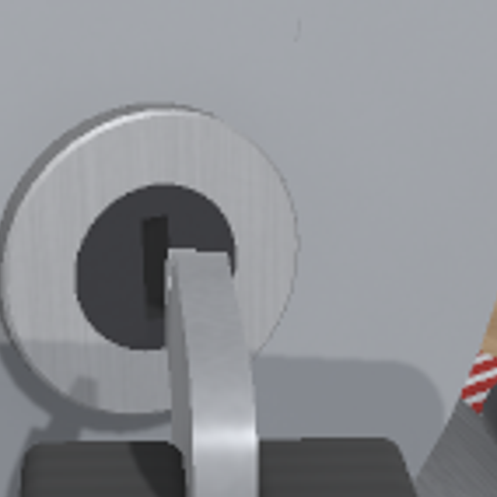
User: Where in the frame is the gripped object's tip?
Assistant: (178, 277)
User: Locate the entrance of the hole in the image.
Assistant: (156, 268)
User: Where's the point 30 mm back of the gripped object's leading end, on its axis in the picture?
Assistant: (202, 470)
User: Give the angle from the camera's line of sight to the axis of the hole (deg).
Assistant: 28°
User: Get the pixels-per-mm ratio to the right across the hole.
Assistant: 11.2
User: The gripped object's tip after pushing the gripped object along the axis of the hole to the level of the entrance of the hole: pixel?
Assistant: (112, 227)
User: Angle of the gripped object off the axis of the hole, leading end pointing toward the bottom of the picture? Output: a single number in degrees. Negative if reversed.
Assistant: -3
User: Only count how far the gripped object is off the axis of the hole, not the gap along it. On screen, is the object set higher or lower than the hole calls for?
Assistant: higher
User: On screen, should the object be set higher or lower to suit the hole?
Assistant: lower
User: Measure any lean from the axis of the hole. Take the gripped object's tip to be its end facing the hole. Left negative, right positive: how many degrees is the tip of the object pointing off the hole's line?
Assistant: 20°
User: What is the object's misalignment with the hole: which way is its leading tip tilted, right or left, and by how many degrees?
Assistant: Right, 20 degrees
